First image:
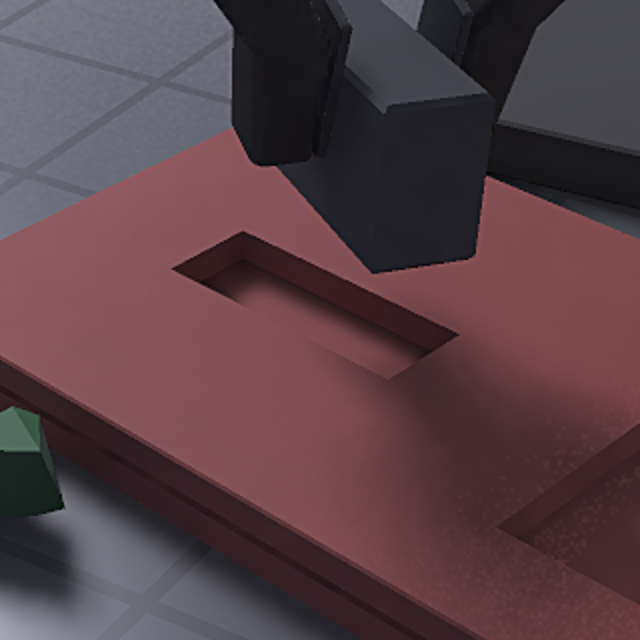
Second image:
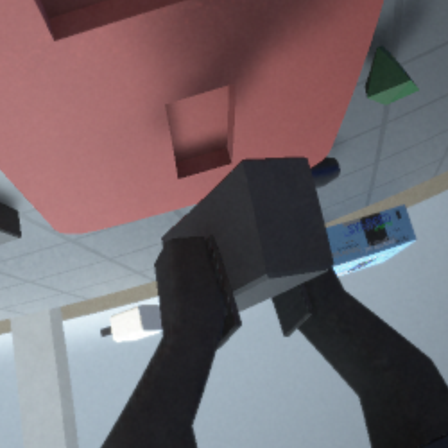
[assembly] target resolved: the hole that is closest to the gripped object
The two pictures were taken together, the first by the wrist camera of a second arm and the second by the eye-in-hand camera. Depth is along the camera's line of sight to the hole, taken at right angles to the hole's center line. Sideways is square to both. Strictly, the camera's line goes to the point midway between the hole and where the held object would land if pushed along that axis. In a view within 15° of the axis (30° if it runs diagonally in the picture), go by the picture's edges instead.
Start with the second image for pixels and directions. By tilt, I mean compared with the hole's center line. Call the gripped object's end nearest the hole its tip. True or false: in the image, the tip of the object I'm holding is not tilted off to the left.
True
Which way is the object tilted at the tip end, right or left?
Right
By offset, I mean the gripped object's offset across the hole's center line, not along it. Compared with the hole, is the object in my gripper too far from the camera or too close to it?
It's too close to the camera.
